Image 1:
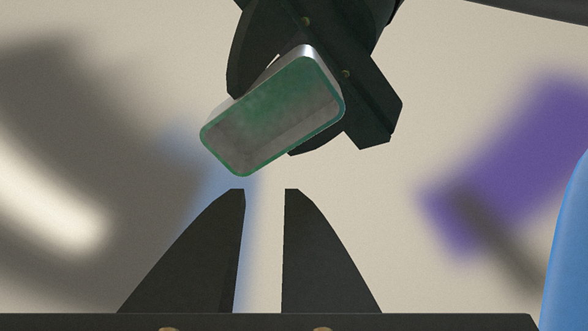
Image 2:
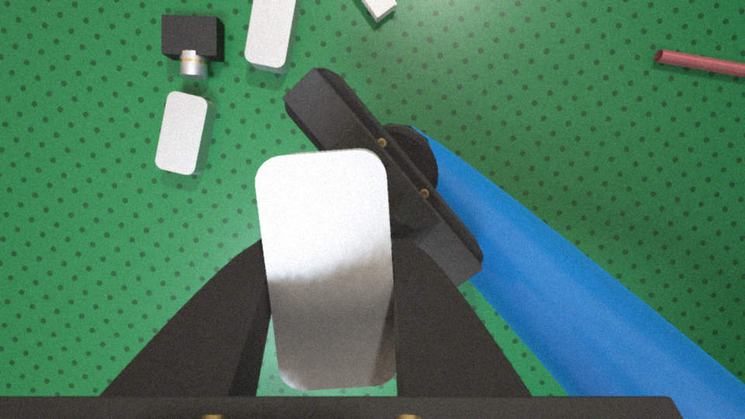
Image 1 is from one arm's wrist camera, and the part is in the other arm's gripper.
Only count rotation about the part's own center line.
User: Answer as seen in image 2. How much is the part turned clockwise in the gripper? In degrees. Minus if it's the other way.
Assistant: -4
